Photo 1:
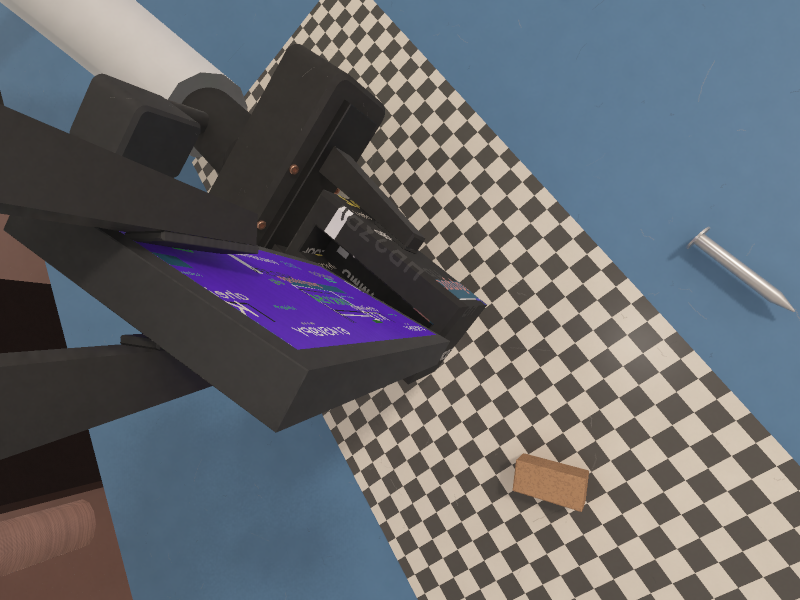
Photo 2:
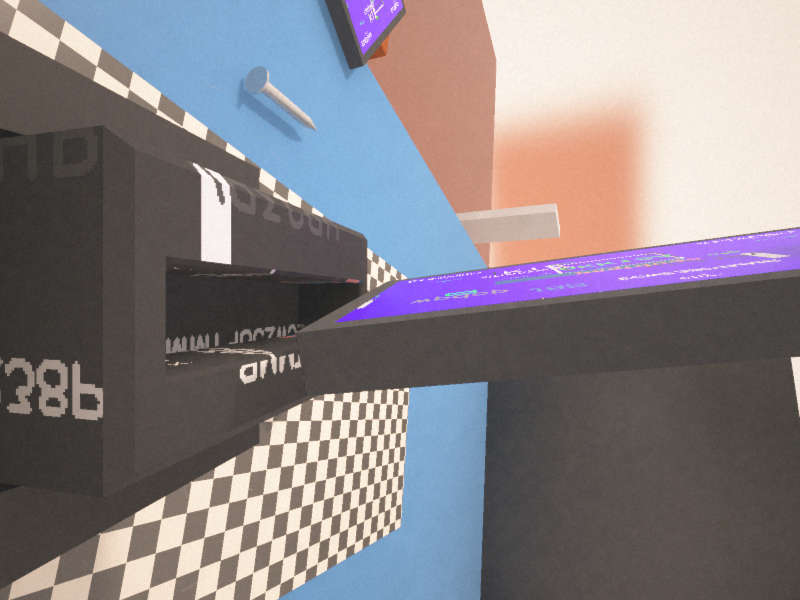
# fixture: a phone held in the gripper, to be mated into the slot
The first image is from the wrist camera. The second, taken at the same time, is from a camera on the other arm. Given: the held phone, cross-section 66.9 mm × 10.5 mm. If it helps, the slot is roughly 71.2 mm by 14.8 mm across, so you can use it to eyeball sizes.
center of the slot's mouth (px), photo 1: [360, 285]
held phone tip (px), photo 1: [373, 311]
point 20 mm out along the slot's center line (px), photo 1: [336, 284]
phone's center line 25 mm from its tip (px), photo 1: [349, 309]
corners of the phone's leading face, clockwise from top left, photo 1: [316, 262], [450, 341], [437, 364], [304, 284]
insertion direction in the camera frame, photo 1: [0.39, -0.01, 0.92]
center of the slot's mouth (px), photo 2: [301, 312]
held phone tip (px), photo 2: [358, 321]
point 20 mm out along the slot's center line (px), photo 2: [395, 313]
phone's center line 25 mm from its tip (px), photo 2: [466, 308]
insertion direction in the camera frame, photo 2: [-0.97, 0.00, 0.26]
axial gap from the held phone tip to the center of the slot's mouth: 7.0 mm
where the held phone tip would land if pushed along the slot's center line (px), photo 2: [330, 320]
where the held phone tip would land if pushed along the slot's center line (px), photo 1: [381, 310]
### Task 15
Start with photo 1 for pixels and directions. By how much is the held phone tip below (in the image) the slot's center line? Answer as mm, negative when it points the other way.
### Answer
+10.9
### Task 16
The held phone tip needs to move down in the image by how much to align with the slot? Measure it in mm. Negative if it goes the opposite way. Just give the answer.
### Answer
-10.9
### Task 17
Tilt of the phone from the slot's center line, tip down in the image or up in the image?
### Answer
down
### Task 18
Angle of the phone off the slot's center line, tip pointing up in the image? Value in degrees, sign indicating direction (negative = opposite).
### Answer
-3.5
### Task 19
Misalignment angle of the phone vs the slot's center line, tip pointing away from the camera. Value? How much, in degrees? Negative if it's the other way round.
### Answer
+6.6
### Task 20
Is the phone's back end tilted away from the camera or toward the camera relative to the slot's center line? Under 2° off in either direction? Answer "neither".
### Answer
toward
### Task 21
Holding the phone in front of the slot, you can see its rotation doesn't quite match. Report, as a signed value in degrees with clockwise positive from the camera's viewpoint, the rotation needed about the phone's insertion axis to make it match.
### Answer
+9.6 degrees
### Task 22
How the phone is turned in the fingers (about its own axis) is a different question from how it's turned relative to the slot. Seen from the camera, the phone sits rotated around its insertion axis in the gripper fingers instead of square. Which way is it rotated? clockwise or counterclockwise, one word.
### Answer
clockwise
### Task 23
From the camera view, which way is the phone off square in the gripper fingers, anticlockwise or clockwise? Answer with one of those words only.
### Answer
clockwise
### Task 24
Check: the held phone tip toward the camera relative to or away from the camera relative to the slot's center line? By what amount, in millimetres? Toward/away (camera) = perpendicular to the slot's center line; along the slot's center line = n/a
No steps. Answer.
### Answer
9.8 mm toward
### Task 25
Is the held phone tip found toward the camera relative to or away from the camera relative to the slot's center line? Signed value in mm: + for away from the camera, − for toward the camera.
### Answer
-9.8
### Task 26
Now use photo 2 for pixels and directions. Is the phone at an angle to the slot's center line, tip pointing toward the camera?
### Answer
yes
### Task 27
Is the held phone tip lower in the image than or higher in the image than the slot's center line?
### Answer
lower
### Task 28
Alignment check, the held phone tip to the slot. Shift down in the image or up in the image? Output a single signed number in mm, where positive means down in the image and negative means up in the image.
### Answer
-1.8
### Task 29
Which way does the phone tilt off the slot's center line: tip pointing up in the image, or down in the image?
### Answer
down
